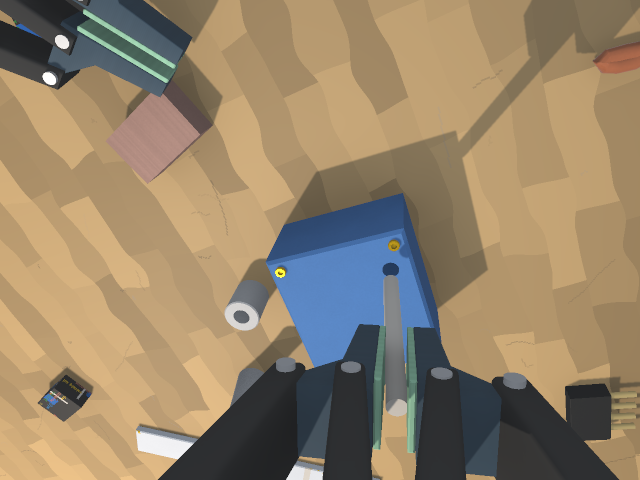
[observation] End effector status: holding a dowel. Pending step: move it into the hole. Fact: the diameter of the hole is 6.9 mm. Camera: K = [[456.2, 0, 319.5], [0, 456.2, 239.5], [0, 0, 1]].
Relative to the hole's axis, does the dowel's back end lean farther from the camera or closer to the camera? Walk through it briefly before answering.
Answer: Tip at (390, 281)
50 mm back along its center line: (394, 364)
If it were straight, that would be at (388, 374)
The difference has a component of 10.0 px closer to the camera
At about 2.55 px/mm, that's 10.0 / 2.55 = 3.9 mm
Its back end leans asin(3.9 / 50) = 4° that way, so its tip points farther from the camera
Answer: Closer

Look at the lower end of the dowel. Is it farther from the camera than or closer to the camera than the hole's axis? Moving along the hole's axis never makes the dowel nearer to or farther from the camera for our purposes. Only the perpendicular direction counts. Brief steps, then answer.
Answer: Tip at (390, 281), hole at (390, 269)
Gap along the axis ≈ 10.0 mm
Pushed straight in, it lands at (391, 268)
Its miss has a component of 1.9 px closer to the camera
Scale that way ≈ 2.08 px/mm
Offset = 1.9 / 2.08 = 0.9 mm
Answer: Closer

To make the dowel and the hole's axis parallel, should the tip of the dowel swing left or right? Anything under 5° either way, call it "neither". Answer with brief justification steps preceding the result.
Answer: Tip at (390, 281)
50 mm back along its center line: (394, 364)
If it were straight, that would be at (388, 374)
The difference has a component of 6.2 px right
At about 3.46 px/mm, that's 6.2 / 3.46 = 1.8 mm
Its back end leans asin(1.8 / 50) = 2° that way, so its tip points left
Answer: neither
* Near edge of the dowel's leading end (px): (390, 275)
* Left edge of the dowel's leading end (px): (383, 281)
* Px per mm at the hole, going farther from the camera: 2.1
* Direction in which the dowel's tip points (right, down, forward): [0.12, -0.40, 0.91]
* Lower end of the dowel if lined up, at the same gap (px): (390, 283)
